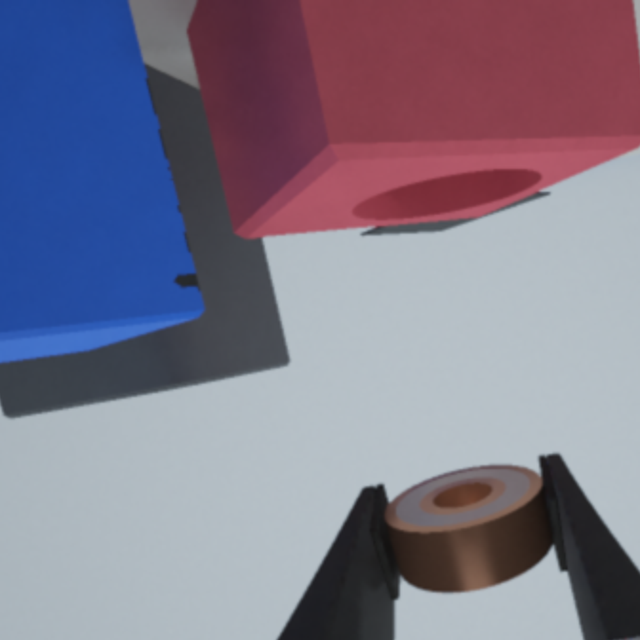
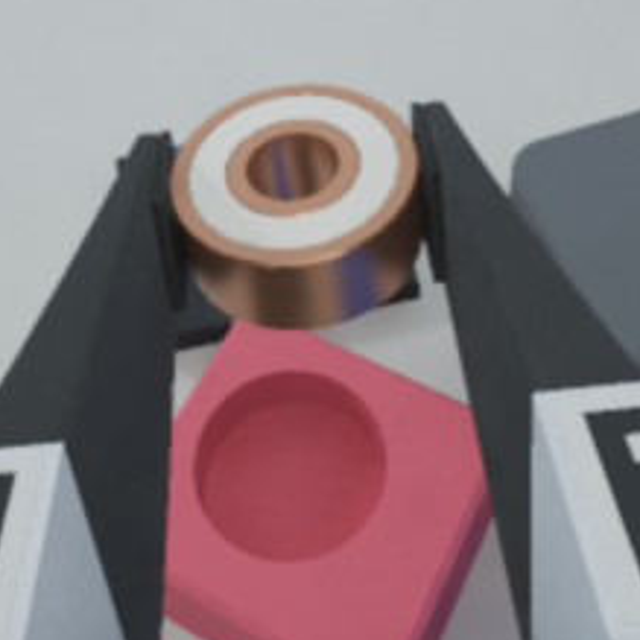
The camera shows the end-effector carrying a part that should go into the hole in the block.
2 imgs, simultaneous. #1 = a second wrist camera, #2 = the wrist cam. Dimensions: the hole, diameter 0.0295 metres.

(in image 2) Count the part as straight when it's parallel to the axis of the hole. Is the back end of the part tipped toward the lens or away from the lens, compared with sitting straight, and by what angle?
Away from the lens, 7°

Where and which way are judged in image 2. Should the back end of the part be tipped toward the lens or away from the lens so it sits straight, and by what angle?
Toward the lens, 7°

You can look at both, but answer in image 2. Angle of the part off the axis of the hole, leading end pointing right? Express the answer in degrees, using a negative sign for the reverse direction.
1

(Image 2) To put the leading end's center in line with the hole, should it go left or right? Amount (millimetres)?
Left, 7.4 mm

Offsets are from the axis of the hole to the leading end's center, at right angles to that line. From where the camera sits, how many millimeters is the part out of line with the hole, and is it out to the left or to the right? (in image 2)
7.4 mm, to the right

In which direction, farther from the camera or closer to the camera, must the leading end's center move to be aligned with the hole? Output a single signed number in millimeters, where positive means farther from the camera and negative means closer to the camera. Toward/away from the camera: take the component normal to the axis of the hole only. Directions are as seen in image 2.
-7.2
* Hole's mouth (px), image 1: (446, 196)
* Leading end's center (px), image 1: (462, 495)
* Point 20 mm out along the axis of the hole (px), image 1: (470, 326)
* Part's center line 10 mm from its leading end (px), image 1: (474, 544)
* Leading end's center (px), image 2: (304, 232)
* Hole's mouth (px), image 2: (289, 460)
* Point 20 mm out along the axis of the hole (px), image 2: (276, 402)
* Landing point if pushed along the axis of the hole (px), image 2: (329, 407)
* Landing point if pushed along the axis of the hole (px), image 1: (409, 213)

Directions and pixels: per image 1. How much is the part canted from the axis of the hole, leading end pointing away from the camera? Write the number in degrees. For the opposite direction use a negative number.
-7

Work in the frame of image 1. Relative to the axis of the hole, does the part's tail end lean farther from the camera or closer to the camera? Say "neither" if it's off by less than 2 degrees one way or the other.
Farther
